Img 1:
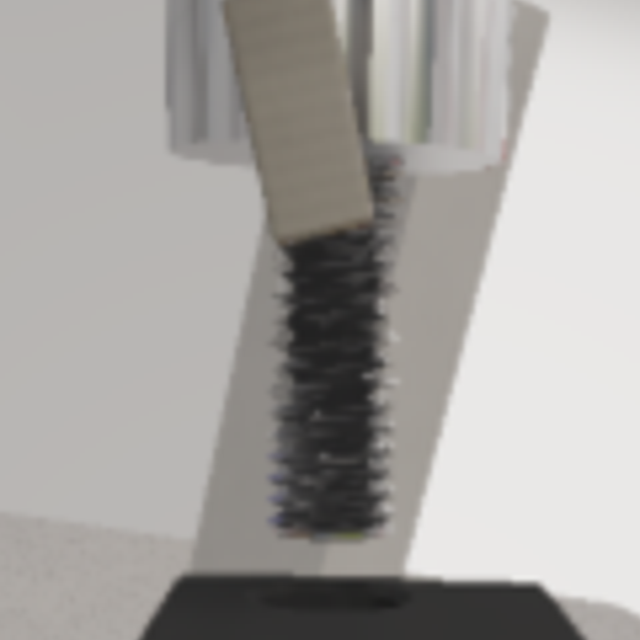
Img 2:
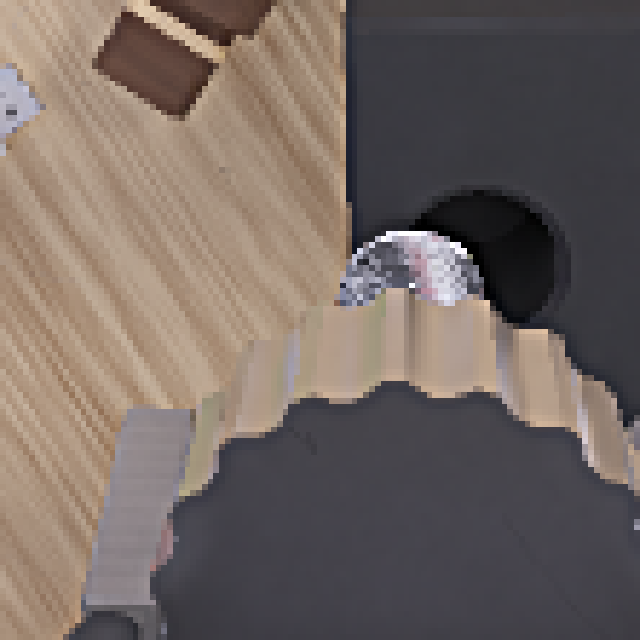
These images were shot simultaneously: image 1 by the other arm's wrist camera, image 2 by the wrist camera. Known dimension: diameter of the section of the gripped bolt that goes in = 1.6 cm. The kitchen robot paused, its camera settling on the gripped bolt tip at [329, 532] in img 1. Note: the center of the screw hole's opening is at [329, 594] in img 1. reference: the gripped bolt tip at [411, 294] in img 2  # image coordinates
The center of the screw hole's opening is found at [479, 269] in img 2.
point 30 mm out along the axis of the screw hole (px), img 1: [335, 331]
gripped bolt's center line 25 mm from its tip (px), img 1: [333, 318]
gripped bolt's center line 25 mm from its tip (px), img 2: [410, 403]
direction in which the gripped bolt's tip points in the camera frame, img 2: [0.07, -0.29, 0.95]
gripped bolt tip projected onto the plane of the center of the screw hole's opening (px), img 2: [411, 271]
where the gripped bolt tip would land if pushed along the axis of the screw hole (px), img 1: [328, 583]
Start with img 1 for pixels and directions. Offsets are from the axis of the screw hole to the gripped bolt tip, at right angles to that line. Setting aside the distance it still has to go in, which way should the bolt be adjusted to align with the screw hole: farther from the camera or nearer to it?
Nearer
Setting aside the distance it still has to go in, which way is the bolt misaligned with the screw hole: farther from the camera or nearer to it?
Farther
